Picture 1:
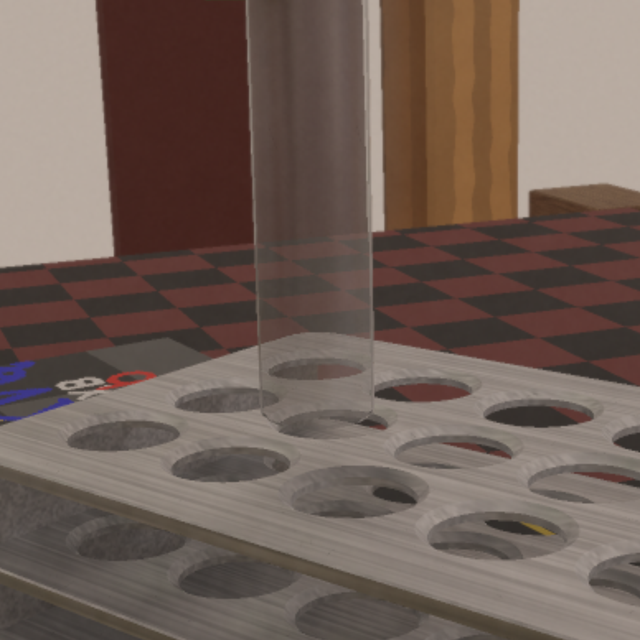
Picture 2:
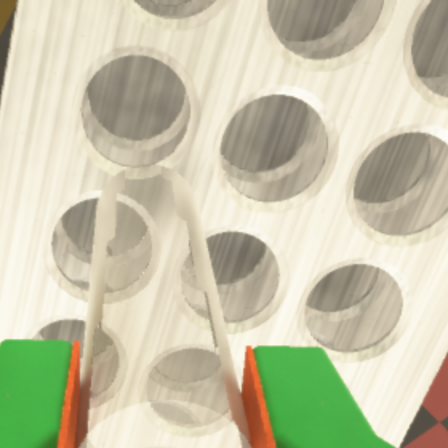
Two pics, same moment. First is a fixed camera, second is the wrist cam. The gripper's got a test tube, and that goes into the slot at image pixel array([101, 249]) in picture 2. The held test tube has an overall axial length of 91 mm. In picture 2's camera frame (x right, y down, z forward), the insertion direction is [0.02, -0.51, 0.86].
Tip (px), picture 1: [317, 414]
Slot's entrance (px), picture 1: [353, 490]
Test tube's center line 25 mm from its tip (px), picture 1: [314, 278]
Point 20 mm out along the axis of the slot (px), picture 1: [350, 379]
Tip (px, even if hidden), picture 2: [147, 213]
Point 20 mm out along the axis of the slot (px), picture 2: [97, 285]
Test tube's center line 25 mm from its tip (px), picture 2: [150, 259]
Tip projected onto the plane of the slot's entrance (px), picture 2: [147, 198]
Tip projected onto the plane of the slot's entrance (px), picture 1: [319, 465]

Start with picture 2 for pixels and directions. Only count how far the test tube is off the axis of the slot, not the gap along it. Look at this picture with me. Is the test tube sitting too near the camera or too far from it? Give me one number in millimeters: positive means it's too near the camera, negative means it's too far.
+12.0 mm

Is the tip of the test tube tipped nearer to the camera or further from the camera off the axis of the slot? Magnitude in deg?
0°

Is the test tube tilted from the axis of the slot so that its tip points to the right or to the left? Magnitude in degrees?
Left, 1°

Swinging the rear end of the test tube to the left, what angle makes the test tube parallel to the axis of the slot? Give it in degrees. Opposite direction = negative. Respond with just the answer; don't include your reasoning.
1

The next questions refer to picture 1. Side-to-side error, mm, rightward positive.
-6.0 mm

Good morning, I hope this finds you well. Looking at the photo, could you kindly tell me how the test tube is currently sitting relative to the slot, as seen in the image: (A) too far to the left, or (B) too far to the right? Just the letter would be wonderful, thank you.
A
